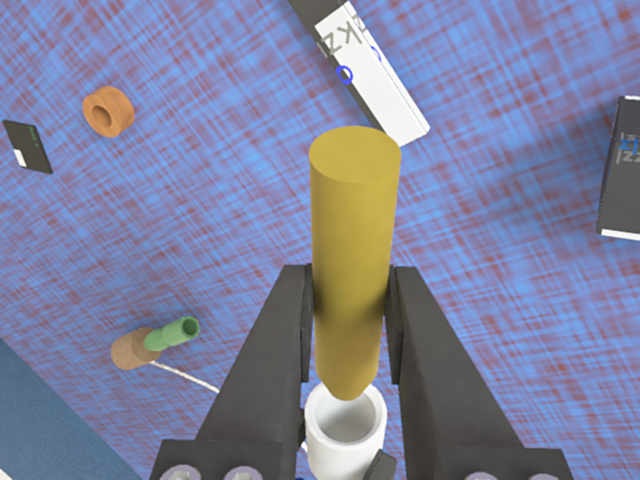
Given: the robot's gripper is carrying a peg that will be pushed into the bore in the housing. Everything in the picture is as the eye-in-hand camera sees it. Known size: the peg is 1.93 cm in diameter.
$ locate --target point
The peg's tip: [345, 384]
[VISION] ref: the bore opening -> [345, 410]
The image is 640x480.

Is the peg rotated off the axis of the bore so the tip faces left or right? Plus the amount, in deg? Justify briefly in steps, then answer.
Tip at [345, 384]
50 mm back along its center line: [349, 284]
If it were straight, that would be at [349, 284]
The difference has a component of 0.2 px left
At about 3.84 px/mm, that's 0.2 / 3.84 = 0.1 mm
Its rear end leans asin(0.1 / 50) = 0° that way
Final answer: 0°
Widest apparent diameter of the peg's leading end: 38 px
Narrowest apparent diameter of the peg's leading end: 33 px
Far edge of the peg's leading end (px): [346, 367]
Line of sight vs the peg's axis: 31°
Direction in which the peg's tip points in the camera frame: [0.01, 0.70, 0.72]
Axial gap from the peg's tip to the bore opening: 16.5 mm
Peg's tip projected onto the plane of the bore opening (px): [344, 409]
